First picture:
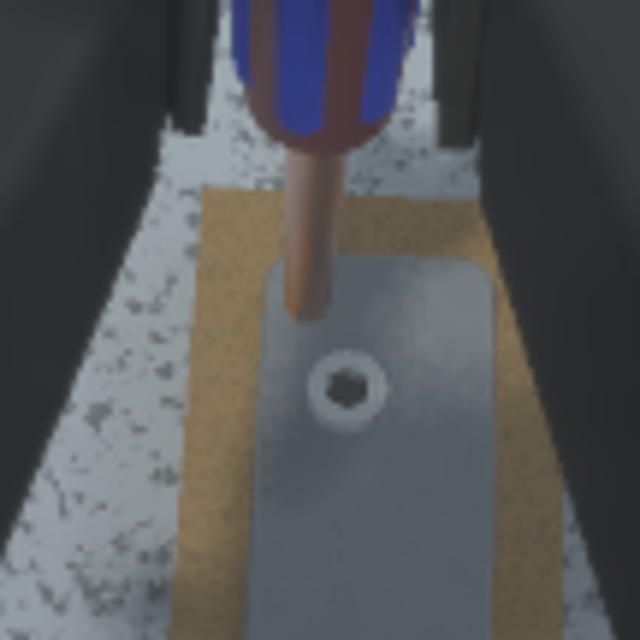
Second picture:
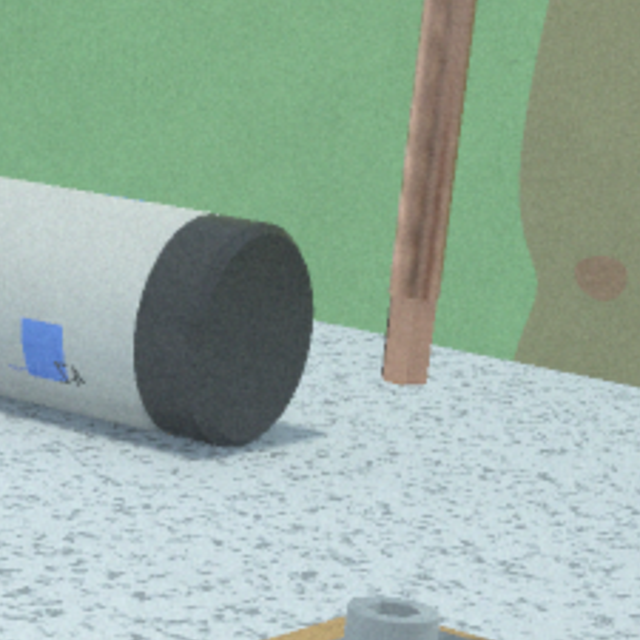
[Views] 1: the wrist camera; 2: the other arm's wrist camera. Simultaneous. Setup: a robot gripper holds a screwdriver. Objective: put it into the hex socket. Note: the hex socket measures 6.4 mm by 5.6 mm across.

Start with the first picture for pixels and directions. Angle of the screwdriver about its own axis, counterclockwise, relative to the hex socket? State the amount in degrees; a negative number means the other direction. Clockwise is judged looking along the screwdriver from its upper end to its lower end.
-23

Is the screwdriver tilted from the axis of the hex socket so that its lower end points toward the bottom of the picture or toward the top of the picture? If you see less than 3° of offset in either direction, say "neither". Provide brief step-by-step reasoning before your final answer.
Lower end at x=307, y=304
50 mm back along its center line: x=314, y=188
If it were straight, that would be at x=314, y=188
The difference has a component of 0.0 px toward the bottom of the picture
At about 9.24 px/mm, that's 0.0 / 9.24 = 0.0 mm
Its upper end leans asin(0.0 / 50) = 0° that way
=> neither

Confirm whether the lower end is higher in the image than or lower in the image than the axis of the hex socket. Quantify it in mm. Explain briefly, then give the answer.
Lower end at x=307, y=304, hex socket at x=347, y=387
Gap along the axis ≈ 25.1 mm
Pushed straight in, it lands at x=304, y=345
Its miss has a component of 41.4 px toward the top of the picture
Scale that way ≈ 6.77 px/mm
Offset = 41.4 / 6.77 = 6.1 mm
=> 6.1 mm higher

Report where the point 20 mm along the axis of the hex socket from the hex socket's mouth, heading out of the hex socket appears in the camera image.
x=353, y=359

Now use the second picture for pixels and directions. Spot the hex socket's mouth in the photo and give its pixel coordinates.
x=394, y=609

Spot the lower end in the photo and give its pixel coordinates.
x=403, y=381

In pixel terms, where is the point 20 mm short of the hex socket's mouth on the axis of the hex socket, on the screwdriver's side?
x=415, y=440

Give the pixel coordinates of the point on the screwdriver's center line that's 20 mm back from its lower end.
x=424, y=206

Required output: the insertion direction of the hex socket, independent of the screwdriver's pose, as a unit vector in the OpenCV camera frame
[-0.09, 0.94, 0.32]

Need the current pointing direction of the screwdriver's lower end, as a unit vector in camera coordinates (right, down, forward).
[-0.09, 0.94, 0.32]

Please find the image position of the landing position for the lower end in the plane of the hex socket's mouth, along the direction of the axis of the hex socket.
x=377, y=588

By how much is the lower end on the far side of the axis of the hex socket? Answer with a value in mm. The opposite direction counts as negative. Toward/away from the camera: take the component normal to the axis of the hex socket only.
+8.3

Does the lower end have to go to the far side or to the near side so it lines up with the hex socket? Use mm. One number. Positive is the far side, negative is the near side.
-8.3

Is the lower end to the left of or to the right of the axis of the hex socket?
left

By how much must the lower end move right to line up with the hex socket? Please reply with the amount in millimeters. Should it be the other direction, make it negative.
+2.2
